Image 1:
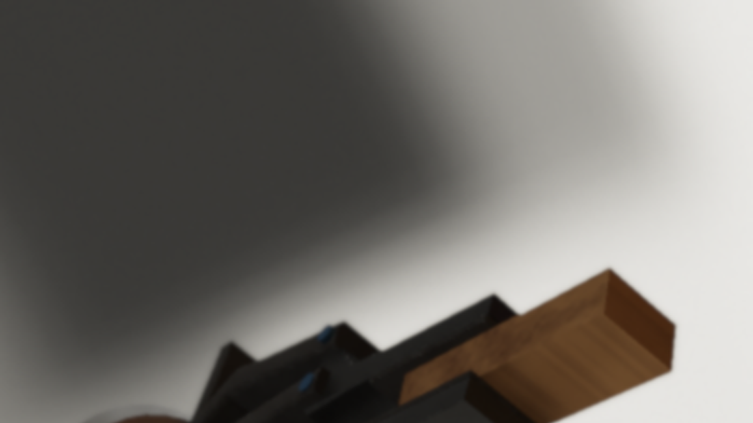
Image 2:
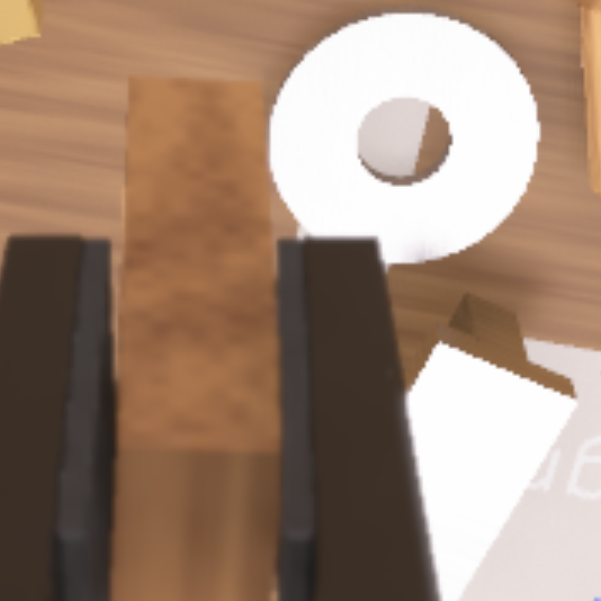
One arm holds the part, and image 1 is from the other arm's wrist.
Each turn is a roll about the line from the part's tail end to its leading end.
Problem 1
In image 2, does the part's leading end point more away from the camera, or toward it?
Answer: away
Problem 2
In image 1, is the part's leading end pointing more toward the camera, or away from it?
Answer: toward
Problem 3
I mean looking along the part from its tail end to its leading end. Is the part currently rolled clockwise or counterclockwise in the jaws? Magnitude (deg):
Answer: clockwise, 4°
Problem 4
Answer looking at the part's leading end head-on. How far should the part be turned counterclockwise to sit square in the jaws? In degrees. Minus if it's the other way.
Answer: -4
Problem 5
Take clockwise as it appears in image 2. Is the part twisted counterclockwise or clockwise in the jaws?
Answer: clockwise
